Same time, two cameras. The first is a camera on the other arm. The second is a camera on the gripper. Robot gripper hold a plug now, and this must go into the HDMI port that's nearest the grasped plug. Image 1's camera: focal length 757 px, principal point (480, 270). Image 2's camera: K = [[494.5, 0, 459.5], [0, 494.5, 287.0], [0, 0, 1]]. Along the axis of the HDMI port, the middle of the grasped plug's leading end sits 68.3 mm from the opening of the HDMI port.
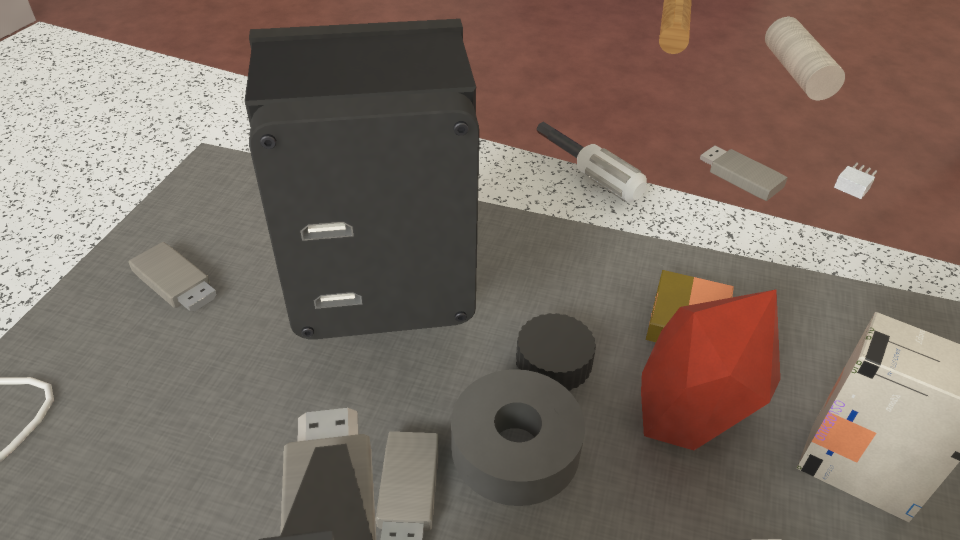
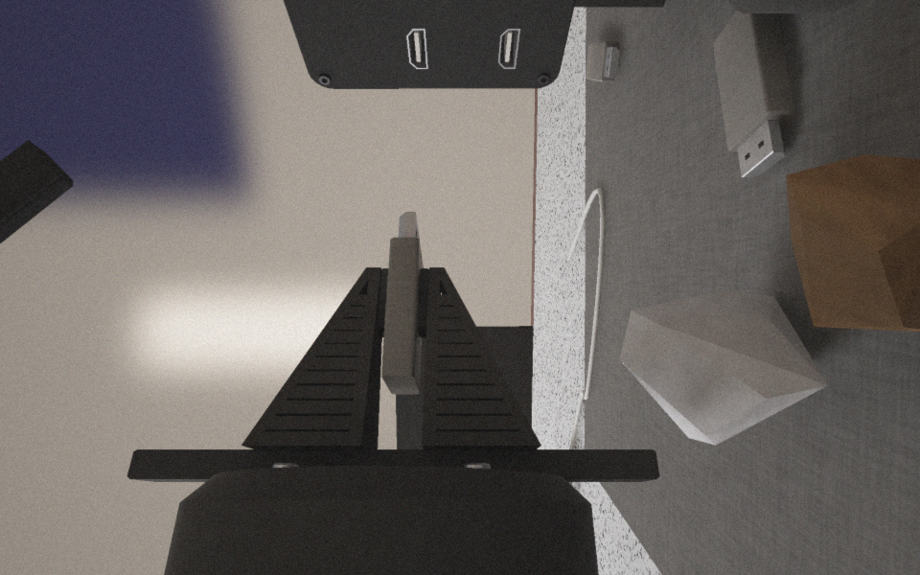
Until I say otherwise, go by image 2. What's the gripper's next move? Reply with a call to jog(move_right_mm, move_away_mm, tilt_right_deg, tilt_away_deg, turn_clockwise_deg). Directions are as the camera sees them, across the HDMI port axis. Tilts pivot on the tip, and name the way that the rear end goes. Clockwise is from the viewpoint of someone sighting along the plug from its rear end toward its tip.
jog(-0.1, -0.2, 0, 0, 0)
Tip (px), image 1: (328, 414)
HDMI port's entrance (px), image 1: (326, 230)
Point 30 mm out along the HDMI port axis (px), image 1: (327, 300)
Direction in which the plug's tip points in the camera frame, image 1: [-0.15, -0.68, 0.72]
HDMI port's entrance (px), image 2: (417, 49)
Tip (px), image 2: (409, 225)
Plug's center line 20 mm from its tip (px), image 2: (406, 291)
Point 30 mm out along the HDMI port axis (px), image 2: (414, 118)
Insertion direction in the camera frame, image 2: [0.00, -0.91, 0.42]
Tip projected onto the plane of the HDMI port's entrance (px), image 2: (417, 50)
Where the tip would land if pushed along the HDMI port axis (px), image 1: (326, 231)
